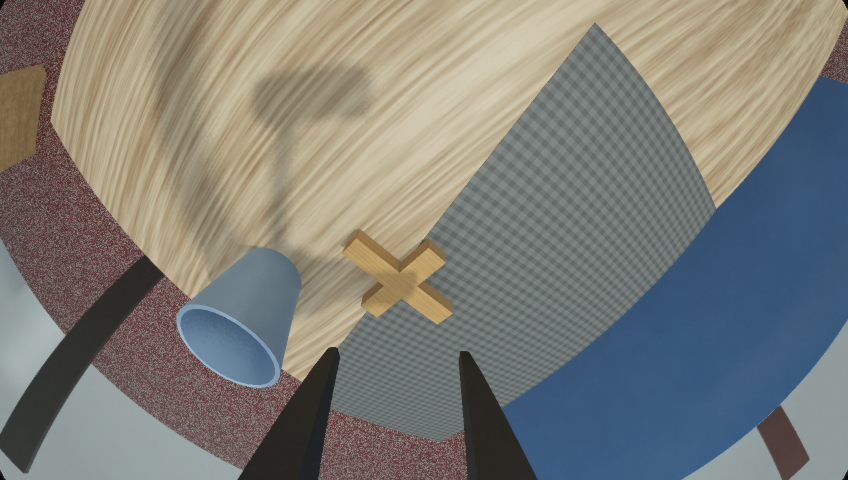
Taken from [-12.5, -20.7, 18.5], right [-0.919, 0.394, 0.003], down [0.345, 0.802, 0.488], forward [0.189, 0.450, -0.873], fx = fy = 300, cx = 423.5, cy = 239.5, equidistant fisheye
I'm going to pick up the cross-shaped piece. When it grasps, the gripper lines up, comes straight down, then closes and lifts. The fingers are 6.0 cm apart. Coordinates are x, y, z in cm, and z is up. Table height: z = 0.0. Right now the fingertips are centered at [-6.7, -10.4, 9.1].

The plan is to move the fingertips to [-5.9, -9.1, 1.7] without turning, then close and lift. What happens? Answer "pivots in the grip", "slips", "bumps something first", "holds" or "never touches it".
never touches it

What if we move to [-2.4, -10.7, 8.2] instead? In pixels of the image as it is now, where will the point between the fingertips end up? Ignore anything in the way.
[328, 354]

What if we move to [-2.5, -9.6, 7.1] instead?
[343, 351]
